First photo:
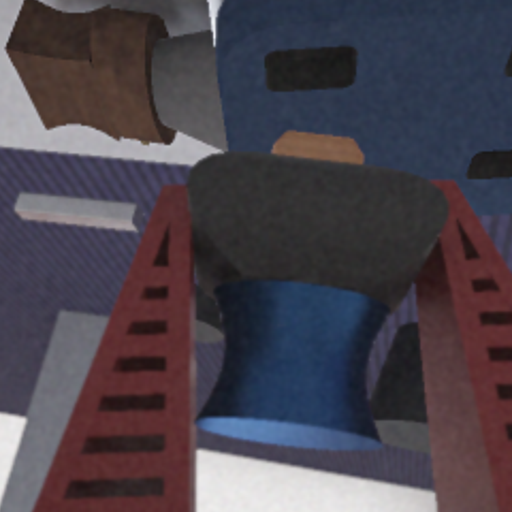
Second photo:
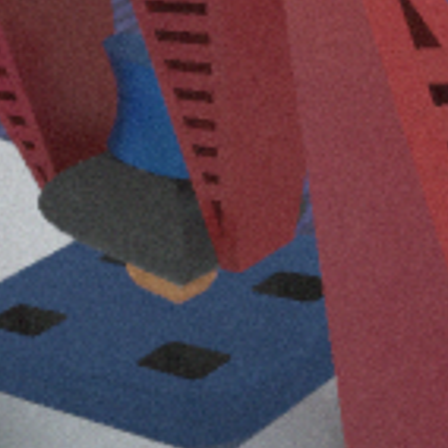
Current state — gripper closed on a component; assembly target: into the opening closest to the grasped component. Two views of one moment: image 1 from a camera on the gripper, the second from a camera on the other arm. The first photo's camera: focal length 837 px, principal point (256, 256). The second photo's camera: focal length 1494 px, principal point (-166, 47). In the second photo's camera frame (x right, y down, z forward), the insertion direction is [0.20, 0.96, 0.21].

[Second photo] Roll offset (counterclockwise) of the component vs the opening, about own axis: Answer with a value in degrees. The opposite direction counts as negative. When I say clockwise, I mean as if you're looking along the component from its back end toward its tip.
-4.5
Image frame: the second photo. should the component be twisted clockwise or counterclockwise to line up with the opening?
counterclockwise
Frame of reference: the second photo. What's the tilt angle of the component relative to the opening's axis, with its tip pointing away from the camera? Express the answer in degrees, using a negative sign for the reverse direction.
+6.2
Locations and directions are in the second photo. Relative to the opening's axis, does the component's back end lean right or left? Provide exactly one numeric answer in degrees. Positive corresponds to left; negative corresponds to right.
-6.9
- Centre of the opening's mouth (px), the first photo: (310, 69)
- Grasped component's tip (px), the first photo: (317, 148)
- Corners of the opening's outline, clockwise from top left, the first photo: (264, 51), (358, 45), (354, 87), (266, 92)
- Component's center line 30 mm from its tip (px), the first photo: (294, 365)
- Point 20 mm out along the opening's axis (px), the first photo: (321, 196)
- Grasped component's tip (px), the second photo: (171, 284)
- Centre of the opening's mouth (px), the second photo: (183, 360)
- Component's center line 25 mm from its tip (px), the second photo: (167, 136)
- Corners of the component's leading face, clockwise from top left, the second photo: (132, 282), (163, 266), (210, 287), (179, 303)
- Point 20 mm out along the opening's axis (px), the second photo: (163, 240)
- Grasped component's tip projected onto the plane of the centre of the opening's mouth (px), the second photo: (183, 360)
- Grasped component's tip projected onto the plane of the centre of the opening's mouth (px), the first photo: (310, 69)
